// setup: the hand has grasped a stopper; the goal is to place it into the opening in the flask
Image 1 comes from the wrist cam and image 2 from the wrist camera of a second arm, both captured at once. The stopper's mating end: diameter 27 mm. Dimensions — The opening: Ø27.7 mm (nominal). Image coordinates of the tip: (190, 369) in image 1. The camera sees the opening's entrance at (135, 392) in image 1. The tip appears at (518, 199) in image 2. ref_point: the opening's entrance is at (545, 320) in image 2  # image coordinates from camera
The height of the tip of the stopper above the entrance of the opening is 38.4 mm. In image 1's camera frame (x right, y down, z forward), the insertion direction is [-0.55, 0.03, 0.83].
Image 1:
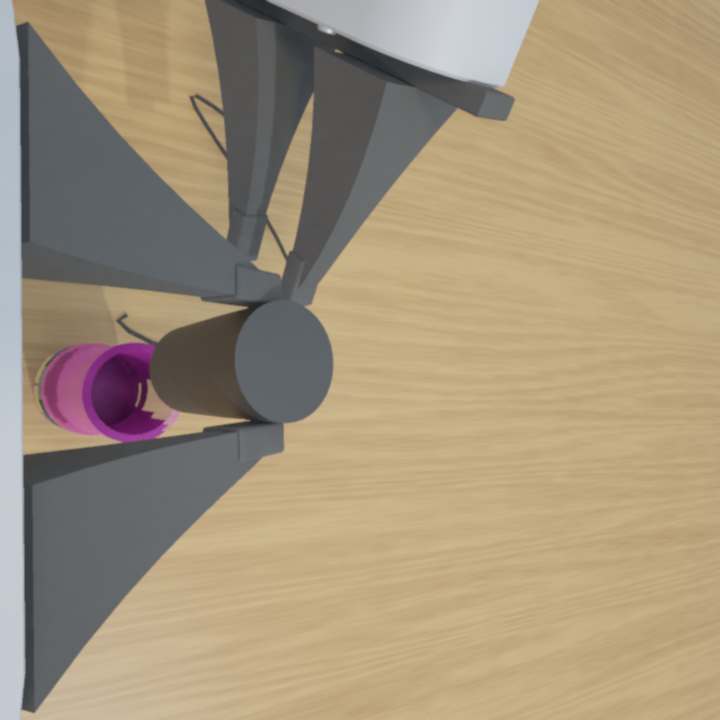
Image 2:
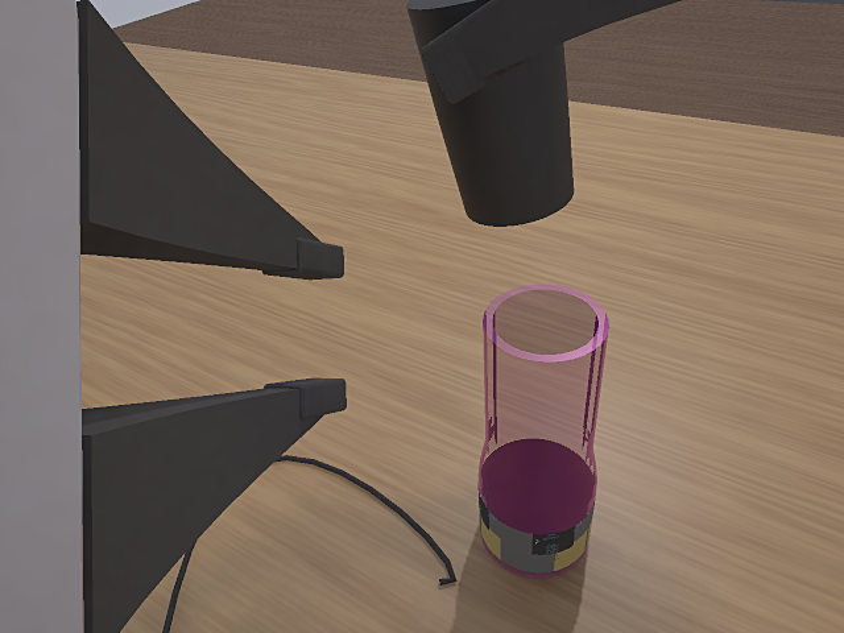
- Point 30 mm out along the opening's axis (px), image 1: (163, 394)
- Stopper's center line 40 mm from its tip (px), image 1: (275, 362)
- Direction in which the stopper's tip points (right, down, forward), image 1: [-0.69, 0.06, 0.72]
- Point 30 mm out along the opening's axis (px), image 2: (550, 221)
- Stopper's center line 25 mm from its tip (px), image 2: (498, 89)
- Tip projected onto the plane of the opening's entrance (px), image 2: (516, 330)
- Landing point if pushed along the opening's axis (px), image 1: (151, 370)
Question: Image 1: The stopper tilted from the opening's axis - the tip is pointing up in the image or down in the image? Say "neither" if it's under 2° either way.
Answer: Down
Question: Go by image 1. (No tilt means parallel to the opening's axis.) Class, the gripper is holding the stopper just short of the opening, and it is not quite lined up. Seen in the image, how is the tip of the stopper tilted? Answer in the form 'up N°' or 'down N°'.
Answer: down 2.4°
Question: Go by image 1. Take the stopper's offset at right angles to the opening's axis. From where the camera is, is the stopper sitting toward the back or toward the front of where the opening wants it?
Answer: back
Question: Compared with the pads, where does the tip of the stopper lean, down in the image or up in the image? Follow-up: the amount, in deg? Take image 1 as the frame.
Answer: Down, 1.8°
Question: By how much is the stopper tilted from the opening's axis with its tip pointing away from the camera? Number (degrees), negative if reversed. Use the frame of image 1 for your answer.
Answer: -10.1
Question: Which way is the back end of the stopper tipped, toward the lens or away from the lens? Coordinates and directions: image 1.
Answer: Away from the lens
